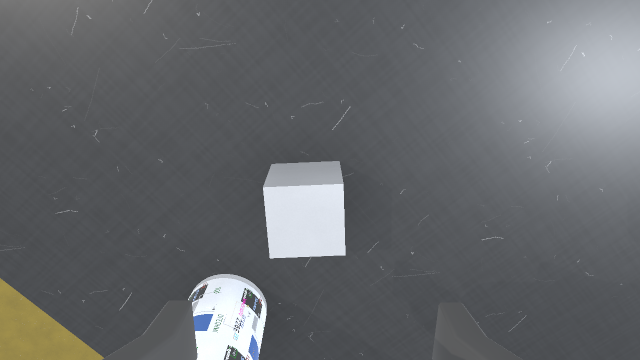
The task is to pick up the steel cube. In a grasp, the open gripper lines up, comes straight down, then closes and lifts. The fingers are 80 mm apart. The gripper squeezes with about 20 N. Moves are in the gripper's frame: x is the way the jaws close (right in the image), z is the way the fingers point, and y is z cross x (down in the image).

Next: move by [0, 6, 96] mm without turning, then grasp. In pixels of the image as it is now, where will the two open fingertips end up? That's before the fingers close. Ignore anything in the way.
[245, 223] and [388, 225]

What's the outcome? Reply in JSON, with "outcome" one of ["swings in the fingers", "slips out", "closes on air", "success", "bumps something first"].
{"outcome": "success"}
